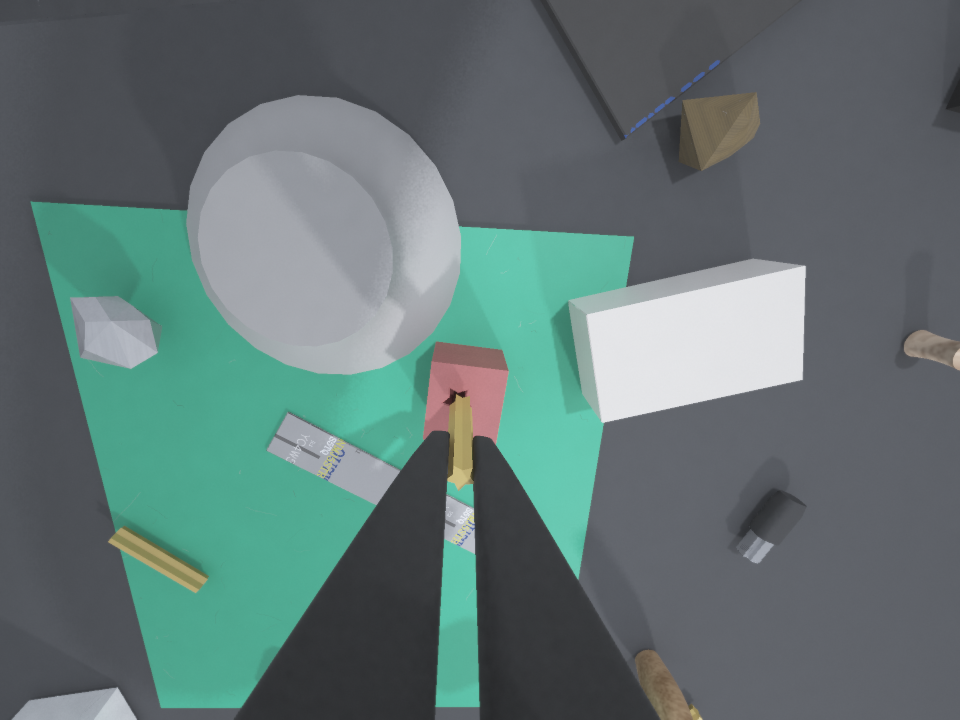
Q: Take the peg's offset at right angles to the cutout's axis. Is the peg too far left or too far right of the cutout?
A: right
